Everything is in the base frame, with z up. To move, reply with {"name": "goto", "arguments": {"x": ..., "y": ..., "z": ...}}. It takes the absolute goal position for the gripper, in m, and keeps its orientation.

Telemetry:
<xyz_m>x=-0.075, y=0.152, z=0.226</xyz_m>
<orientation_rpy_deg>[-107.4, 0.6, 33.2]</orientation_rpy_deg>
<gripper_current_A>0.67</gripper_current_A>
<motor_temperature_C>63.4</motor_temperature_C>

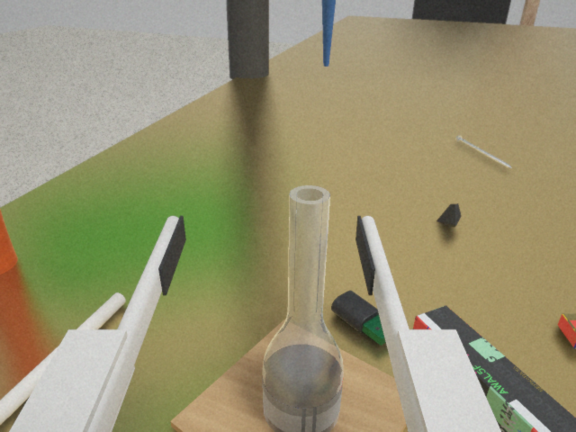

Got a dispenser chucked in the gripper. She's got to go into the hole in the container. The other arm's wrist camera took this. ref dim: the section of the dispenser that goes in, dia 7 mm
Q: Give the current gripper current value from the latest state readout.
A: 0.67 A
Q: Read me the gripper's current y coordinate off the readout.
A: 0.152
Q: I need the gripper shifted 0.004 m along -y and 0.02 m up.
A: {"name": "goto", "arguments": {"x": -0.075, "y": 0.148, "z": 0.246}}
